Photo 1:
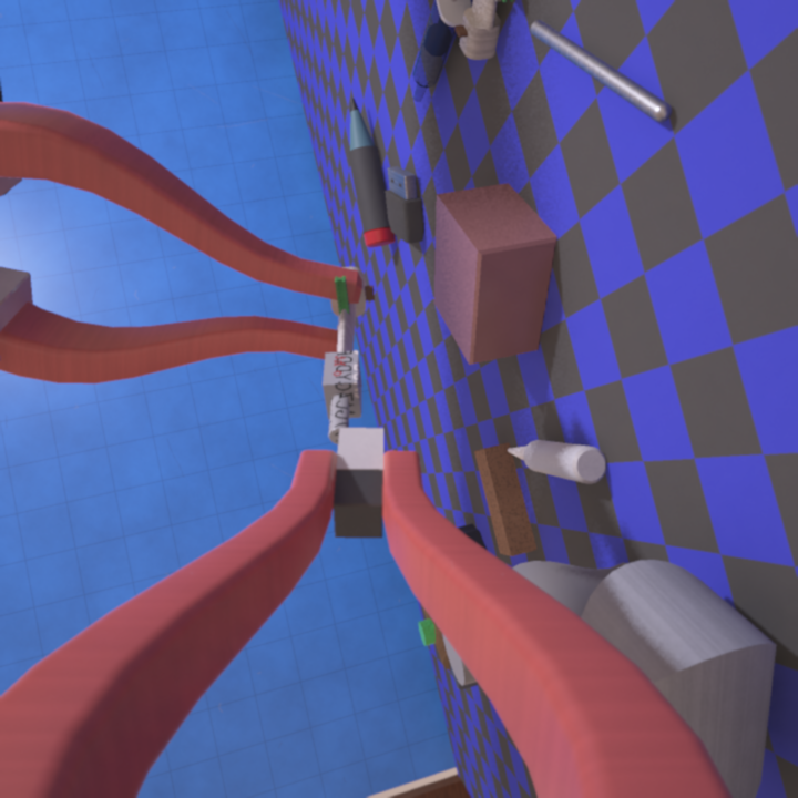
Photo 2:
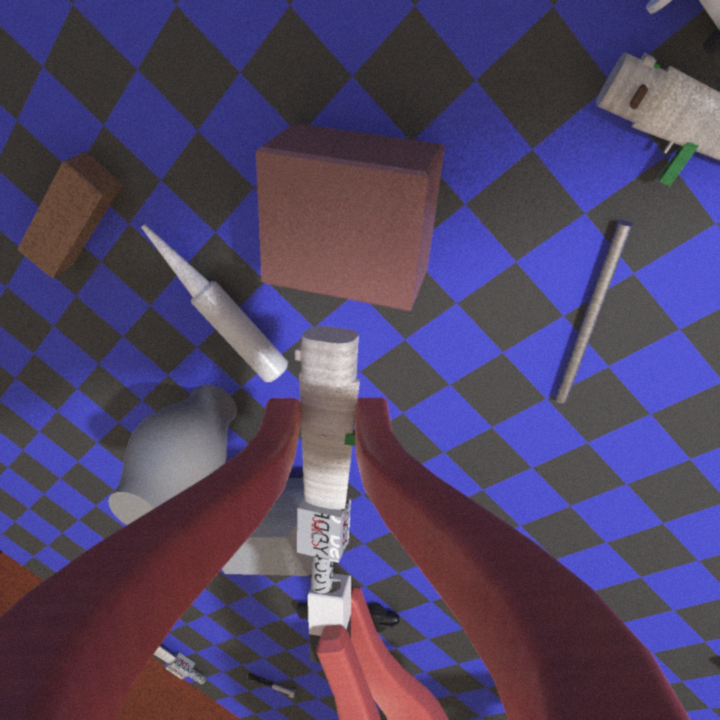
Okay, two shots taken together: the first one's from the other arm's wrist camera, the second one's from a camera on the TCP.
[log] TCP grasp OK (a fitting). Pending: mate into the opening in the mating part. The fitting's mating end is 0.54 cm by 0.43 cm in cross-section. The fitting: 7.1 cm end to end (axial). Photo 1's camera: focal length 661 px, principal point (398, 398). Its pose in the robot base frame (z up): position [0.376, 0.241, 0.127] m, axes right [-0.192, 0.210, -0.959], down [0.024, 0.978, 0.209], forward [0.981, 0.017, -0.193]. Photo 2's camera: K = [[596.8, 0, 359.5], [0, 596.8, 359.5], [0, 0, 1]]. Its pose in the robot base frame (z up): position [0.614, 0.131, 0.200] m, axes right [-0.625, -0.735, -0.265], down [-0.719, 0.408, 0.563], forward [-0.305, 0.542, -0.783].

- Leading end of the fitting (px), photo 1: (340, 436)
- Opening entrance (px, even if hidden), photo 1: (361, 443)
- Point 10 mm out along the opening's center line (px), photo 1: (363, 416)
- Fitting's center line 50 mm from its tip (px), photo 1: (347, 319)
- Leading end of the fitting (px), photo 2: (321, 586)
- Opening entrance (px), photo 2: (329, 584)
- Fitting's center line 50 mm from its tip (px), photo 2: (327, 417)
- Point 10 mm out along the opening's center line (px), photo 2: (329, 553)
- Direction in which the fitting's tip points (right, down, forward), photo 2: [-0.05, 0.93, 0.36]
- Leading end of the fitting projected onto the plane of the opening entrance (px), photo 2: (322, 596)
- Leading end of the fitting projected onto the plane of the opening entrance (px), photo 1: (339, 446)

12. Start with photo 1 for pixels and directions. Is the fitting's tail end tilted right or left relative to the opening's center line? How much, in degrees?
Left, 1°

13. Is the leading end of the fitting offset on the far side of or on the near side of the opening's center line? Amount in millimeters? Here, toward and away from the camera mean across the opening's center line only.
Far side, 1.2 mm

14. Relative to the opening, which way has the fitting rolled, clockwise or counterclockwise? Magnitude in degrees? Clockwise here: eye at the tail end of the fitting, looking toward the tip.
Clockwise, 5°

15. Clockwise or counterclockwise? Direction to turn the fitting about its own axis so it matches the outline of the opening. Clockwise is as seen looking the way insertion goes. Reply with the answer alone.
Counterclockwise

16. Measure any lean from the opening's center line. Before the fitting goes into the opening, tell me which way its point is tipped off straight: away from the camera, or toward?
Away

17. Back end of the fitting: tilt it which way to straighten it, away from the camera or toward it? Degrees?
Away from the camera, 3°

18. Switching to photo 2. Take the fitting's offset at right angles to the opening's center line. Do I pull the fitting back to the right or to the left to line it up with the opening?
right
